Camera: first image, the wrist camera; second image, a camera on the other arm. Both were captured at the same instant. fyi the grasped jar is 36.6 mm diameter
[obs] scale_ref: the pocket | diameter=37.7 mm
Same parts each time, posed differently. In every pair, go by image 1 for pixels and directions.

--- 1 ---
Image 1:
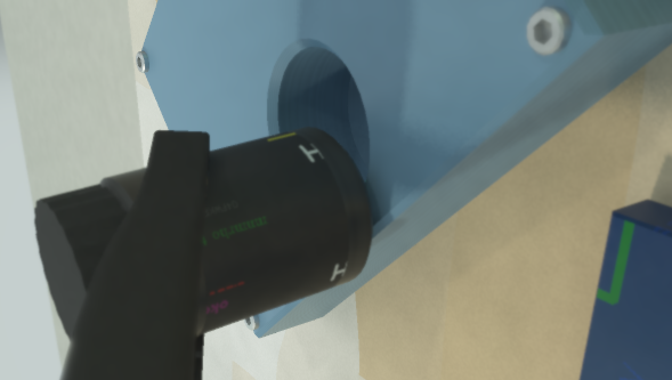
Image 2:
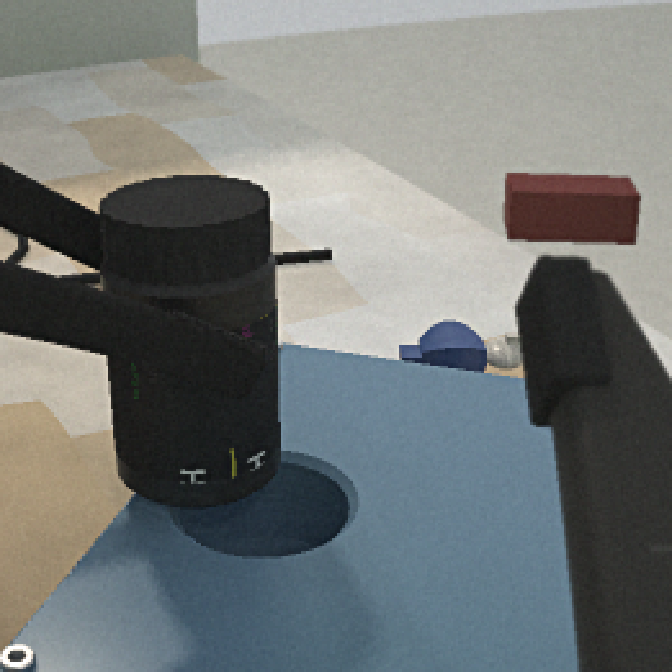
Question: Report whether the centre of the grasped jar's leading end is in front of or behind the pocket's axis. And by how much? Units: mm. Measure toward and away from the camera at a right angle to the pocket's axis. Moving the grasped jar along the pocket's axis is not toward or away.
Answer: In front, 2.9 mm

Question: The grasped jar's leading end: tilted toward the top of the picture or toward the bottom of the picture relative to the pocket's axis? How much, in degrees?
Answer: Up, 2°

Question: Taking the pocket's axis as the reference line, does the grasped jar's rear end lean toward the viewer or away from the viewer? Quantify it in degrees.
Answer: Away, 1°

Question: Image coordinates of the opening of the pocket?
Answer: (313, 131)

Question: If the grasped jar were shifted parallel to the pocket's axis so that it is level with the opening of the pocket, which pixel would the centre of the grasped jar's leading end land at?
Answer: (336, 202)

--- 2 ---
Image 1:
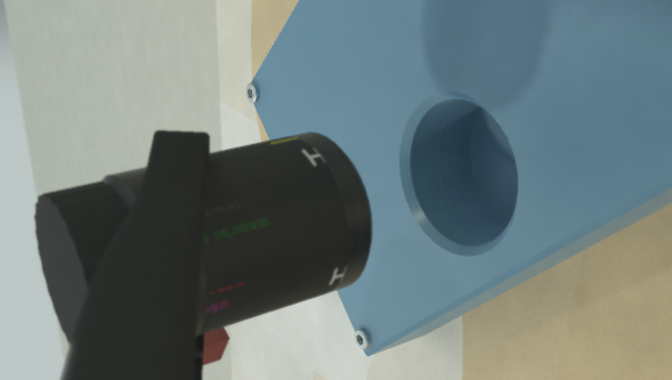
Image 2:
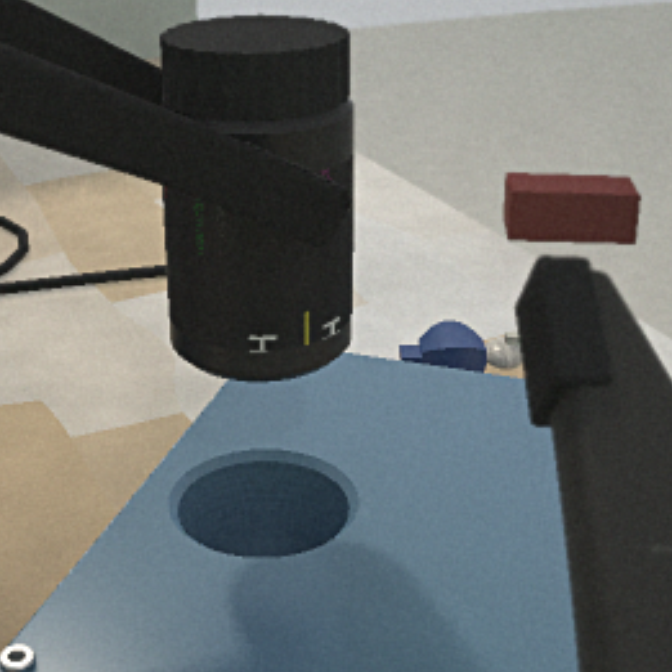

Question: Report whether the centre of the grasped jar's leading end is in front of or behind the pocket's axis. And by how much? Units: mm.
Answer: 0.0 mm

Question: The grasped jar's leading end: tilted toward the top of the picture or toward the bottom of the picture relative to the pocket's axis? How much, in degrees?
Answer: 0°

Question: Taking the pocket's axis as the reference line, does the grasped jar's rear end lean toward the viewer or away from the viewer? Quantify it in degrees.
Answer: 0°

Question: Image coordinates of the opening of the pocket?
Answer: (453, 175)

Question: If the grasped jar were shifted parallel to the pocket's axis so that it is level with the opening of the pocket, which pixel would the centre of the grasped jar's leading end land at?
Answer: (453, 175)
